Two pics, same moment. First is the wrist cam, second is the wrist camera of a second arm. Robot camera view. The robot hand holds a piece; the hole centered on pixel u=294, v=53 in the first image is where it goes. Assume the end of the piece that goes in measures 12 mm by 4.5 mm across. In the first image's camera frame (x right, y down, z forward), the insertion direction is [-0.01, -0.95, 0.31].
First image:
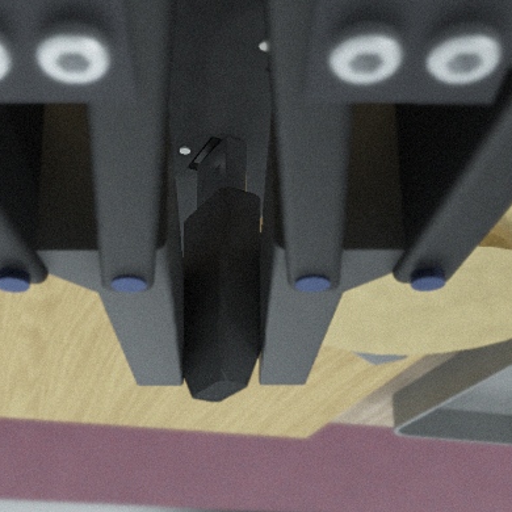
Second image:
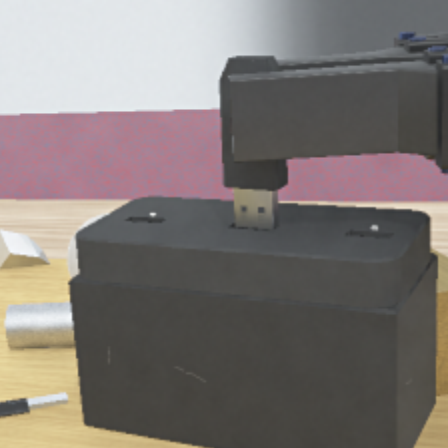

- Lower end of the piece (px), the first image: [221, 153]
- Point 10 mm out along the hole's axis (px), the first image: [296, 106]
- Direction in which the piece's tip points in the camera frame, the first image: [0.00, -0.95, 0.32]
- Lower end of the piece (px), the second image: [256, 226]
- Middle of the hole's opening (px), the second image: [369, 234]
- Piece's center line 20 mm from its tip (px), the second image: [254, 158]
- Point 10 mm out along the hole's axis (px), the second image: [369, 198]
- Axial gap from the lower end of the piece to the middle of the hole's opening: 1 mm
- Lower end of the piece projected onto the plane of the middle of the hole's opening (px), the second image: [256, 228]
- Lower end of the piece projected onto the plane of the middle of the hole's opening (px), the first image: [221, 151]
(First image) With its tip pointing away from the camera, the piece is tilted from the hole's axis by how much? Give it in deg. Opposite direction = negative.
0.7
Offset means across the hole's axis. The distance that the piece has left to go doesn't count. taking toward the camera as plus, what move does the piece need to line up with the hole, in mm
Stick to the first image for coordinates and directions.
+29 mm
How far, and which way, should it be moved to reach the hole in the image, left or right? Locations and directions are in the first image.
13 mm right
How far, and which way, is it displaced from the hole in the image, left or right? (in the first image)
13 mm left
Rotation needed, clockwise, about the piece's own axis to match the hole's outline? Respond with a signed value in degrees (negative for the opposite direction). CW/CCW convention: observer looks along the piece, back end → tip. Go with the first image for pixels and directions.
-4.1
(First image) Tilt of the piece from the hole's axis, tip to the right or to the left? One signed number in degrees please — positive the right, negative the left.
0.7
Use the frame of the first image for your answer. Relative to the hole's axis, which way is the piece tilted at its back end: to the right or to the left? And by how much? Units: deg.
0.7° left
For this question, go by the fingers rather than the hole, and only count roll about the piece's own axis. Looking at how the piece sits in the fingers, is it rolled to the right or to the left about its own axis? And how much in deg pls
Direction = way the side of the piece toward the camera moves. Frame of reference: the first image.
28.4° right
